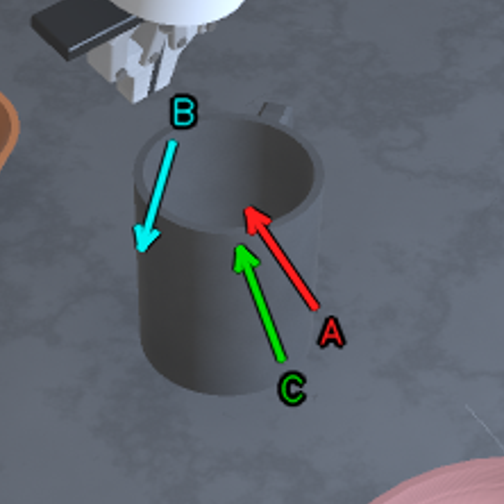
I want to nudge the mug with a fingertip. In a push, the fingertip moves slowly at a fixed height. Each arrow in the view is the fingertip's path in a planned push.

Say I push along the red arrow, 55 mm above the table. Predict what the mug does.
It slides, and turns counterclockwise by about 15° (seen from above).
